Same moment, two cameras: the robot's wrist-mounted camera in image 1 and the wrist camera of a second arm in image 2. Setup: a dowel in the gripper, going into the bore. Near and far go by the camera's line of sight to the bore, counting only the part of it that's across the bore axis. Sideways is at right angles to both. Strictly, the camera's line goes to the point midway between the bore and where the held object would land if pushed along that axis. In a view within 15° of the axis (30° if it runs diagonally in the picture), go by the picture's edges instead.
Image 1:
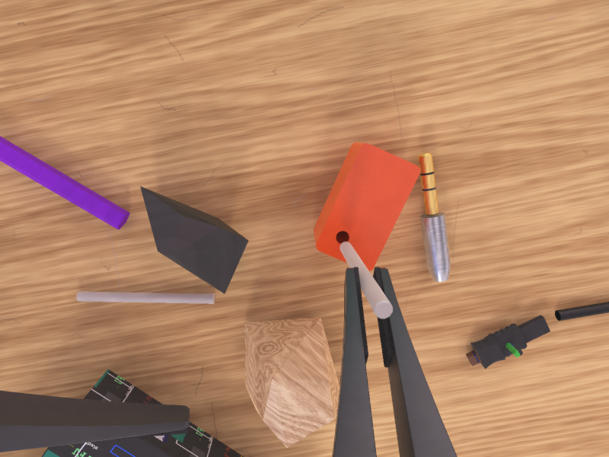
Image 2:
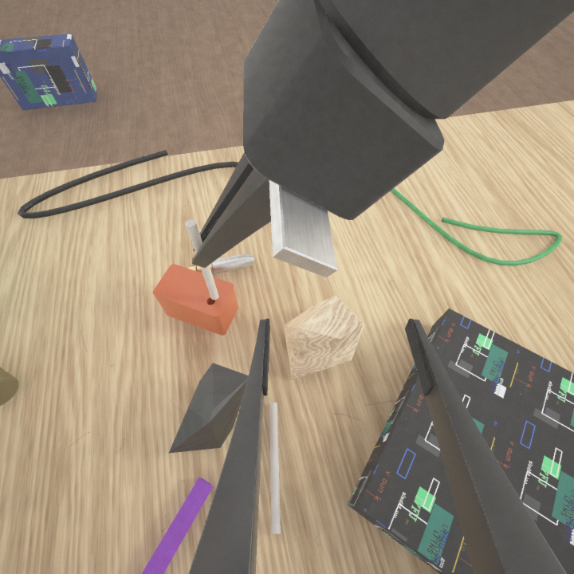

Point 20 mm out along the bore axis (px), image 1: (347, 249)
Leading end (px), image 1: (345, 247)
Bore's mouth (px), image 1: (342, 237)
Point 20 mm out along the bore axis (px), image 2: (205, 285)
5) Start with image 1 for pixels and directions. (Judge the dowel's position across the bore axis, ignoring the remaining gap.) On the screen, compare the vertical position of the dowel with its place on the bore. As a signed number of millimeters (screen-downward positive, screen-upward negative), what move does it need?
-3 mm
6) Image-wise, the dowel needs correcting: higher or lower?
Higher
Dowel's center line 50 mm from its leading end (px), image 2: (199, 248)
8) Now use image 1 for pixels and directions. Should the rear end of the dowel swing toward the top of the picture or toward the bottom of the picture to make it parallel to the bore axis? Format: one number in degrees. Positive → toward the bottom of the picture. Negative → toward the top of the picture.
0.5
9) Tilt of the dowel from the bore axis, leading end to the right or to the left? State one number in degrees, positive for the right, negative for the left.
-2.2
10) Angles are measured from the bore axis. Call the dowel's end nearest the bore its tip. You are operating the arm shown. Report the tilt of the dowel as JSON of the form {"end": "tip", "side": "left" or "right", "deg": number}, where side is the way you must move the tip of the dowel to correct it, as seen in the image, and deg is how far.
{"end": "tip", "side": "right", "deg": 2.2}
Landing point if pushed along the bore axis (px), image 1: (344, 244)
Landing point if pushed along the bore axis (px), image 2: (215, 299)
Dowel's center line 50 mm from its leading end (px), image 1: (369, 285)
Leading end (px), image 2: (214, 296)
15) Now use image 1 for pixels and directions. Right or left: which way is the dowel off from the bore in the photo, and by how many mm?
Right, 1 mm
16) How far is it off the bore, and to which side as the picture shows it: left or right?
1 mm to the right
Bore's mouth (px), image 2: (210, 301)
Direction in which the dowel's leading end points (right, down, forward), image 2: [-0.01, 0.54, 0.84]
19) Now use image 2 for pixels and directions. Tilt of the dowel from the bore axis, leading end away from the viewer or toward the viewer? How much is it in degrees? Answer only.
Toward, 2.2 degrees
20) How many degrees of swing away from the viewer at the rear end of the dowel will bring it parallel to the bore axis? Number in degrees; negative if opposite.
-2.2
